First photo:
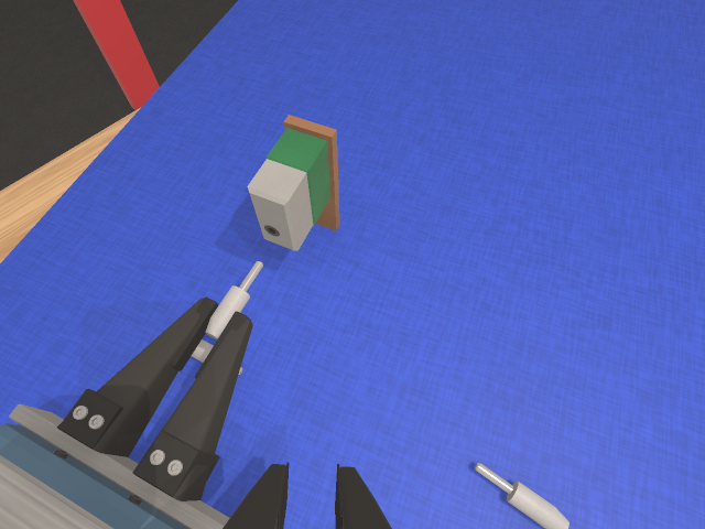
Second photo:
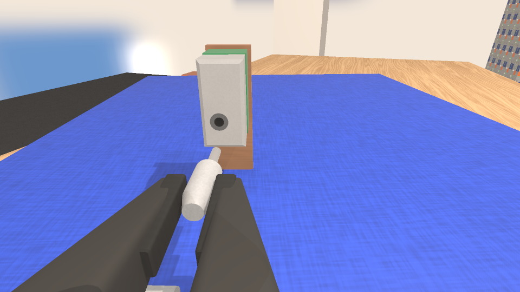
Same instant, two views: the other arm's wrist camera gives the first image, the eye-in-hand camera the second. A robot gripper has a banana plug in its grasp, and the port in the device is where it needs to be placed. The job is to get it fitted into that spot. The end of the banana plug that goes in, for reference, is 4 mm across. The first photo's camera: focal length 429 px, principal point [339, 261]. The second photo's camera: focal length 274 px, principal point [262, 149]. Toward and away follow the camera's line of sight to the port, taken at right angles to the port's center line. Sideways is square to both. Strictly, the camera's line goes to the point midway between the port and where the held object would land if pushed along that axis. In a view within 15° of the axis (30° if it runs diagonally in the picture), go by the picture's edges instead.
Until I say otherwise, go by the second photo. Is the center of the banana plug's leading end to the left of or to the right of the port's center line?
right
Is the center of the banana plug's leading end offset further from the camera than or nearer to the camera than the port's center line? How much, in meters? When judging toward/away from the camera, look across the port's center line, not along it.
further, 0.0073 m
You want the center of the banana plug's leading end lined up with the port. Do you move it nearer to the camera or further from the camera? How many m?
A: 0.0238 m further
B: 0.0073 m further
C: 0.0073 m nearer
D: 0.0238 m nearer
C
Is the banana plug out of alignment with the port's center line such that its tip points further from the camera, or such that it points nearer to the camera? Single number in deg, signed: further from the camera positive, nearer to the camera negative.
-1
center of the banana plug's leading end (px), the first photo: [260, 262]
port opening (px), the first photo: [272, 230]
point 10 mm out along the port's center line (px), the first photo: [262, 246]
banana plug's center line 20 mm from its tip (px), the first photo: [238, 295]
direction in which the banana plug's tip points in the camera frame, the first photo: [0.44, -0.79, 0.43]
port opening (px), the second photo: [219, 122]
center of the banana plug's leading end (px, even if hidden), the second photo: [216, 150]
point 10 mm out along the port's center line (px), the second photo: [216, 129]
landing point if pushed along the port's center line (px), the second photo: [220, 137]
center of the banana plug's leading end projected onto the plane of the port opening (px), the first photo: [274, 239]
